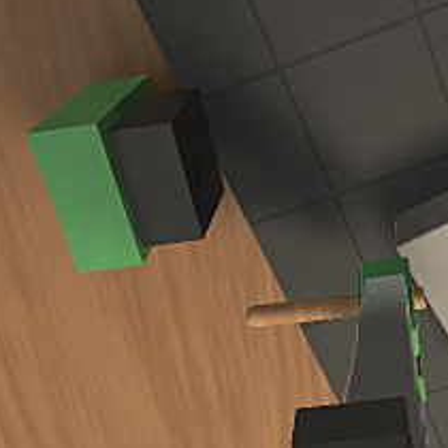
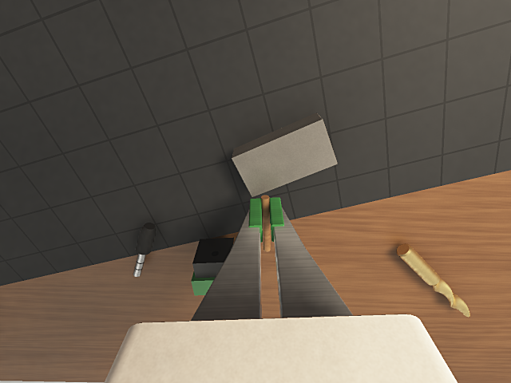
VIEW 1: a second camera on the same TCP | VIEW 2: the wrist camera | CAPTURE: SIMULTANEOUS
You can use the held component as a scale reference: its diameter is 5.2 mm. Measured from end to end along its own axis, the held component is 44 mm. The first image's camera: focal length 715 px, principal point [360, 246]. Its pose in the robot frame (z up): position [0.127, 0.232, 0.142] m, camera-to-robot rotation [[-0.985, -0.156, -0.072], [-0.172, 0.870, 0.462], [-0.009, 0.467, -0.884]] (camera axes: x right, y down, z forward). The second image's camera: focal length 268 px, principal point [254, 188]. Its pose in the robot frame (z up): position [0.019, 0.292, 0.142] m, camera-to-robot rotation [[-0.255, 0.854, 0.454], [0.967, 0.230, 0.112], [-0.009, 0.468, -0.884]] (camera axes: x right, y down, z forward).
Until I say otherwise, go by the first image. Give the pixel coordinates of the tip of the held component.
[245, 317]
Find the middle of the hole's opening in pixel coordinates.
[198, 172]
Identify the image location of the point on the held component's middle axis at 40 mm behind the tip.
[408, 299]
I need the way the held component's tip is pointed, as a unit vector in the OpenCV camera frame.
[-0.99, 0.11, 0.08]
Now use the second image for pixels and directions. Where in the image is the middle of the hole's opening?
[215, 253]
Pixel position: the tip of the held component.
[267, 250]
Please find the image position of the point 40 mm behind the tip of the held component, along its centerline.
[265, 202]
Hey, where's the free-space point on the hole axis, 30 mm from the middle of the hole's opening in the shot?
[209, 219]
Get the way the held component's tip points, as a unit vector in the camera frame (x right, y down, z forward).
[0.05, 0.88, 0.47]
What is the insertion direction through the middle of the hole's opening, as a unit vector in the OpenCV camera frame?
[0.06, 0.88, 0.47]
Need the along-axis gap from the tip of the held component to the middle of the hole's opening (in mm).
2.6 mm
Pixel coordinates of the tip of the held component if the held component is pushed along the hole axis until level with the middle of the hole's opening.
[267, 253]
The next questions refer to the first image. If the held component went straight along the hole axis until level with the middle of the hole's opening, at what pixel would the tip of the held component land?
[234, 318]
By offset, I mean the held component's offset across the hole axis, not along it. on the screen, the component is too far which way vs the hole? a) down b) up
a
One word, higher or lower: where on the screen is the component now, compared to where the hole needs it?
lower
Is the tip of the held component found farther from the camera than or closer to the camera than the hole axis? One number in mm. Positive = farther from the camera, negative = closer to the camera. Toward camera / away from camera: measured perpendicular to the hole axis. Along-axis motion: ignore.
14.4
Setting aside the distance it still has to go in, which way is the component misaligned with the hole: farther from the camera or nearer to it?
Farther
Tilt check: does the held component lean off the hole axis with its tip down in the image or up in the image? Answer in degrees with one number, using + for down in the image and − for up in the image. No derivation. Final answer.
-1
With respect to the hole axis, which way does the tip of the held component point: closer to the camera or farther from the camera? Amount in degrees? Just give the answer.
0°
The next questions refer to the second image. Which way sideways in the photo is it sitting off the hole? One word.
right
